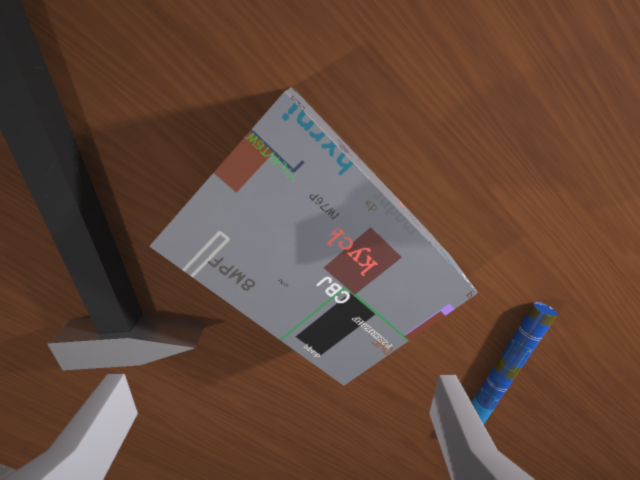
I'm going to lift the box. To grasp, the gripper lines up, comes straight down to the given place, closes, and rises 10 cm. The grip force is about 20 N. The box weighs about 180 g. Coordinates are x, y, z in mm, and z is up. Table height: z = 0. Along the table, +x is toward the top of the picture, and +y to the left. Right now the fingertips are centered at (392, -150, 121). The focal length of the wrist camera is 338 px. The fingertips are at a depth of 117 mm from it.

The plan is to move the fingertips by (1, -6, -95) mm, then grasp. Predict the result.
A finger hits the box on the way in.

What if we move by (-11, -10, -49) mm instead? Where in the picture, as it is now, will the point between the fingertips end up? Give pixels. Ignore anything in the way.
(313, 324)

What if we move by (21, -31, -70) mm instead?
(355, 248)

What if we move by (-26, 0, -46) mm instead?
(294, 351)

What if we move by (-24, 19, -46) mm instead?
(255, 350)

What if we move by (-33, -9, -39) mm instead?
(312, 374)

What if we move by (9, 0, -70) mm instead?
(294, 268)
